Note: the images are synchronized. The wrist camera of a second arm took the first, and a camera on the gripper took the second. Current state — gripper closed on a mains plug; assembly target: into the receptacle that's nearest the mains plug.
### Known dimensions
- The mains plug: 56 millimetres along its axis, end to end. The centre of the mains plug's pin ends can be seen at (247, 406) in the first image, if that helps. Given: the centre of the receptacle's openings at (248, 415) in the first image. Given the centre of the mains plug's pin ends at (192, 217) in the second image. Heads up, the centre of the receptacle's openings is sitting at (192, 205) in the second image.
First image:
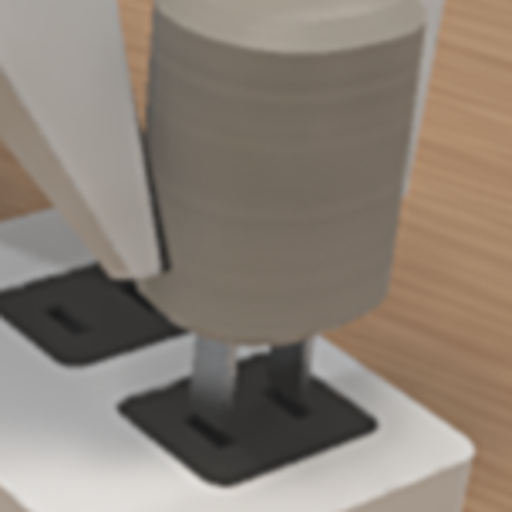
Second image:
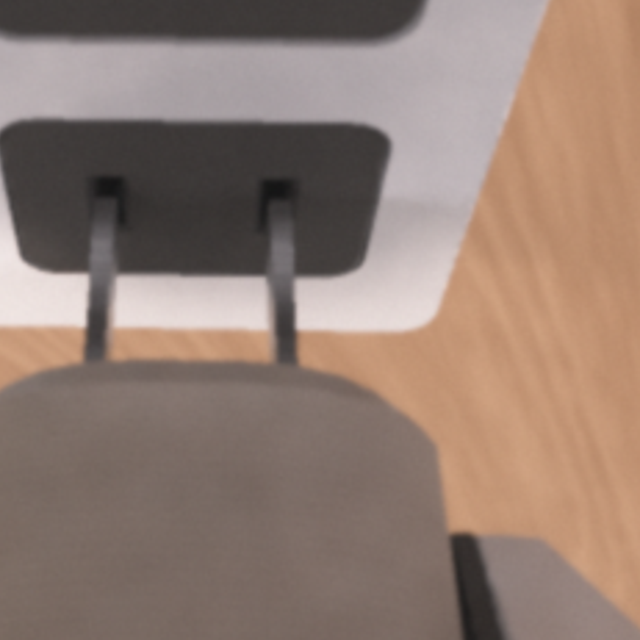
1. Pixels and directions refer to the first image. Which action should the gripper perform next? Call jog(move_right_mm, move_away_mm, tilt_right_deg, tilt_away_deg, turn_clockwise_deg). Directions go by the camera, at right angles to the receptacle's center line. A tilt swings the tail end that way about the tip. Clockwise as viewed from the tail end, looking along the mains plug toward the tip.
jog(0.2, -0.3, 0, 0, 0)
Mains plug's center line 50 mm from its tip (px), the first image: (289, 30)
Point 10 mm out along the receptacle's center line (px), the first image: (256, 346)
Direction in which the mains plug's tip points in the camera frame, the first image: [-0.03, 0.85, 0.53]
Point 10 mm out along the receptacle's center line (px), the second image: (190, 330)
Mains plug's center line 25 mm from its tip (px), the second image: (187, 577)
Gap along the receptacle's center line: 1 mm
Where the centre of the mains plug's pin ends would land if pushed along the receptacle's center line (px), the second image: (192, 203)
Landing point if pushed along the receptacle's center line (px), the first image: (246, 414)
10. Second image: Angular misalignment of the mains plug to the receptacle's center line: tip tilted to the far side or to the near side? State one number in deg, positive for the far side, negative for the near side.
0
